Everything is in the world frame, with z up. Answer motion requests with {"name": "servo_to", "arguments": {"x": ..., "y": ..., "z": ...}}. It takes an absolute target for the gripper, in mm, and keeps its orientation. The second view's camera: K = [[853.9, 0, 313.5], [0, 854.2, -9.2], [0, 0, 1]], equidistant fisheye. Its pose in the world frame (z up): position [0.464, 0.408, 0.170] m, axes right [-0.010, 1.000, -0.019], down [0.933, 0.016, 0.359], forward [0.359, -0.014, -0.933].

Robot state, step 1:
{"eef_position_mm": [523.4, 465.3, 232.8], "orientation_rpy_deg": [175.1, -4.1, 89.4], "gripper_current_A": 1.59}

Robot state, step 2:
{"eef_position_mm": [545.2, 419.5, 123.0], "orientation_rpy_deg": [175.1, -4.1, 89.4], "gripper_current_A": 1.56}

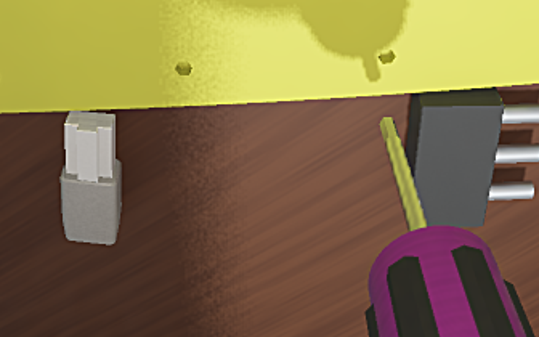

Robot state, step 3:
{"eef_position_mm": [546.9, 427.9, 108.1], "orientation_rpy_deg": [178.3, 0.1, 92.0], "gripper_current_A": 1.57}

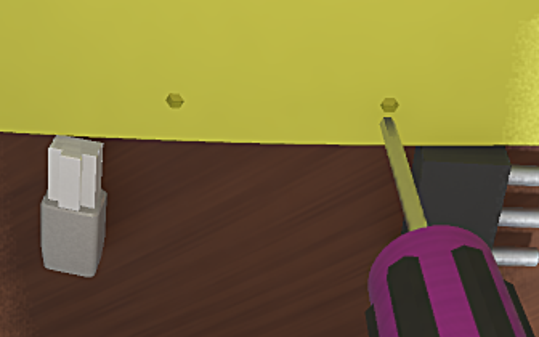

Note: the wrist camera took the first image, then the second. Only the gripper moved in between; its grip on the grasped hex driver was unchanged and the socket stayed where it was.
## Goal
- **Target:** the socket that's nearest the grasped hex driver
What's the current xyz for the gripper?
[546.9, 427.9, 108.1]

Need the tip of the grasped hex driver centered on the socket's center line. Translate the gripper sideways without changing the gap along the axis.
{"name": "servo_to", "arguments": {"x": 543.5, "y": 428.4, "z": 108.1}}

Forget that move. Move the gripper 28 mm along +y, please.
{"name": "servo_to", "arguments": {"x": 546.9, "y": 455.9, "z": 108.1}}
